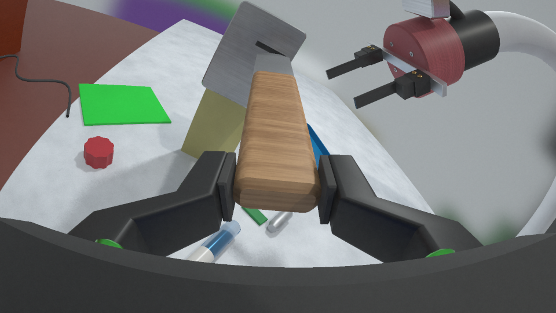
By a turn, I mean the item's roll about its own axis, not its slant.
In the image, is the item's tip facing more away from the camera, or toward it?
Away
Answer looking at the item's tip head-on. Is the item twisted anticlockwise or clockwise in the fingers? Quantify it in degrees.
Anticlockwise, 8°
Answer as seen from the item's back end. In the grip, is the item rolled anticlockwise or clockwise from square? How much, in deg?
Clockwise, 8°
